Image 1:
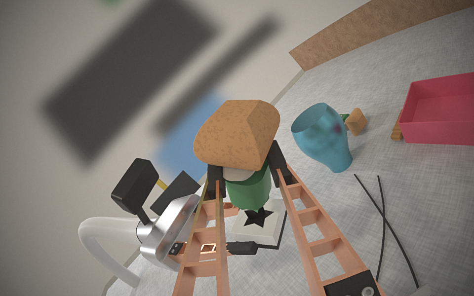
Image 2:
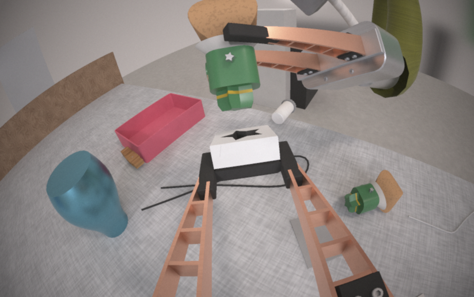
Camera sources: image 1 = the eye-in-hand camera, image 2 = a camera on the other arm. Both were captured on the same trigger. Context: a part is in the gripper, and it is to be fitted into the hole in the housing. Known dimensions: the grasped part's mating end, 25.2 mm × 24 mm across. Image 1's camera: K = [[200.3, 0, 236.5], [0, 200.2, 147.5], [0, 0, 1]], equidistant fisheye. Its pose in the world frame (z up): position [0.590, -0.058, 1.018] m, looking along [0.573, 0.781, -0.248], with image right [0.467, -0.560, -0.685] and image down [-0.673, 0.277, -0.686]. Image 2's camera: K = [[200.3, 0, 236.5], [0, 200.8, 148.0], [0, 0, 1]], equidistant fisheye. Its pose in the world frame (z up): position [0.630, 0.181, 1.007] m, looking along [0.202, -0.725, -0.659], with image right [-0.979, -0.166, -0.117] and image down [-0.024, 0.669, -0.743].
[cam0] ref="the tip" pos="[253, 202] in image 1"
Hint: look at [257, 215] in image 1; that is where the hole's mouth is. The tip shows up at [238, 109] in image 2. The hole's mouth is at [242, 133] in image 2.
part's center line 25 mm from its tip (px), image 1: [249, 181]
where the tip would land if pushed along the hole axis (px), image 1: [258, 215]
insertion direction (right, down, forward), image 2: [0.15, 0.95, 0.28]

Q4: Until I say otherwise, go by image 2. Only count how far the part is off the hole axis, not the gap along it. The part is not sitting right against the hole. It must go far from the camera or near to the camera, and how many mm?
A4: Near to the camera, by 2 mm.

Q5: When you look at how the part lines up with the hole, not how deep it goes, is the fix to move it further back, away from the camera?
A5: No
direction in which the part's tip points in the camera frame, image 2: [0.14, 0.99, 0.09]
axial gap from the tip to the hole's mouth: 17 mm
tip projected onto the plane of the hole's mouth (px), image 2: [242, 133]
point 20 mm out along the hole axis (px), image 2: [238, 104]

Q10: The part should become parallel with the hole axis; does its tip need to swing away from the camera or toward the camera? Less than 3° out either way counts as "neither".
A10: away

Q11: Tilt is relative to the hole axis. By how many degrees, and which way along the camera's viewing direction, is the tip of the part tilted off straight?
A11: 10.8° toward the camera

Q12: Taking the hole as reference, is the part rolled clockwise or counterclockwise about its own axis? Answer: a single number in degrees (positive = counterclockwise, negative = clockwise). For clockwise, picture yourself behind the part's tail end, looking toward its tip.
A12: -2.3

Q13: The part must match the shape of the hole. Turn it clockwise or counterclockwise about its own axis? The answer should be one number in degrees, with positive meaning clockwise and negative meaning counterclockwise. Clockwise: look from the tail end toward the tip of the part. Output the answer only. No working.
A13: -2.3
